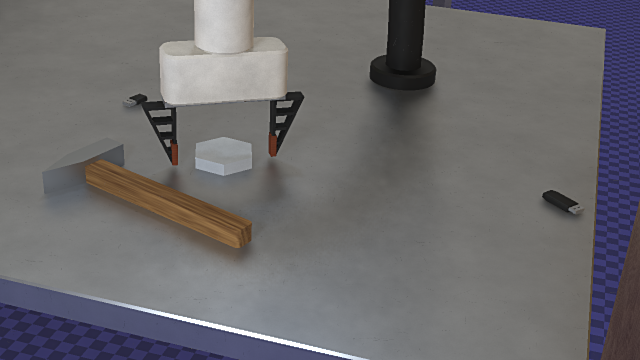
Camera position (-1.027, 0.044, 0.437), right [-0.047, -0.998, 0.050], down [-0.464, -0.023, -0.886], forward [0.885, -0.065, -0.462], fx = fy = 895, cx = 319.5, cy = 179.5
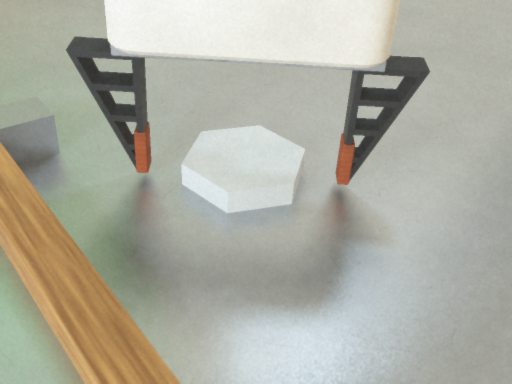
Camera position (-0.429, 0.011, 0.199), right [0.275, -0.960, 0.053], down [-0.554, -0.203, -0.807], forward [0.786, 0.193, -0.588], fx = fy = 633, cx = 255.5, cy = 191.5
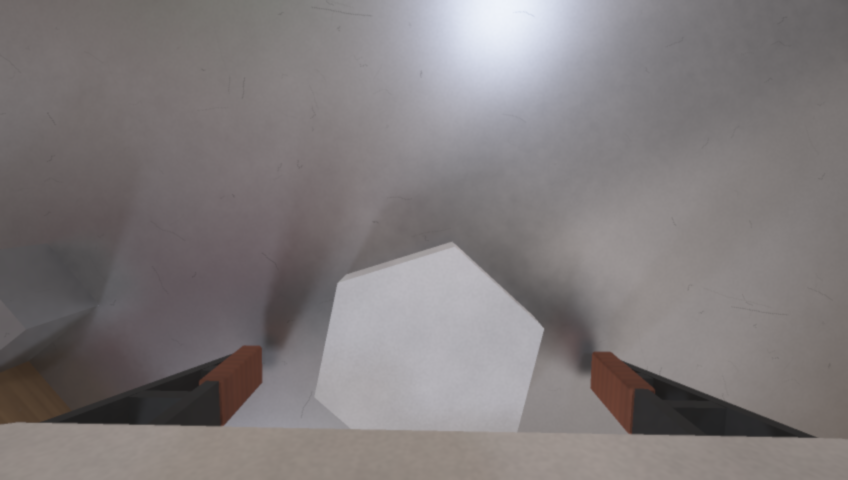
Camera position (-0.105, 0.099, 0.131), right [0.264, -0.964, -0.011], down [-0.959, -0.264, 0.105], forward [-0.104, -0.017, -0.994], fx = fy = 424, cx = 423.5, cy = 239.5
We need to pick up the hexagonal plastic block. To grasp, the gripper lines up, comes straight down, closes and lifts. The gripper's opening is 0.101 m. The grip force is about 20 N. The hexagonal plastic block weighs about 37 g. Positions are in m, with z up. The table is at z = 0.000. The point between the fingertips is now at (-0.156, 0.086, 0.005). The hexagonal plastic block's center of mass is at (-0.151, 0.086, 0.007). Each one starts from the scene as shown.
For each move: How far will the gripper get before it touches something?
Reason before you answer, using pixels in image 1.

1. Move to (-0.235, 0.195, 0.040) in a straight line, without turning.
Path of the gripper's tip: (224, 158) to (108, 160)
Height above the table: 0.005 m to 0.040 m
After 0.024 m, a finger hits the hexagonal plastic block at (251, 151).
Answer: About 0.024 m

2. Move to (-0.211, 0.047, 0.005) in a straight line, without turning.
Path of the gripper's tip: (224, 158) to (259, 183)
Height above the table: 0.005 m to 0.005 m
Nothing is in the way.
Answer: All the way

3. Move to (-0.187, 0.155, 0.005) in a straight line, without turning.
Path of the gripper's tip: (224, 158) to (156, 170)
Height above the table: 0.005 m to 0.005 m
After 0.021 m, a finger hits the hexagonal plastic block at (251, 148).
Answer: About 0.021 m

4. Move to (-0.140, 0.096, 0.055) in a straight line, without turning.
Path of the gripper's tip: (224, 158) to (215, 110)
Height above the table: 0.005 m to 0.055 m
Nothing is in the way.
Answer: All the way

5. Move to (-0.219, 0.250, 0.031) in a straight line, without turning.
Path of the gripper's tip: (224, 158) to (54, 159)
Height above the table: 0.005 m to 0.031 m
After 0.021 m, a finger hits the hexagonal plastic block at (251, 148).
Answer: About 0.021 m
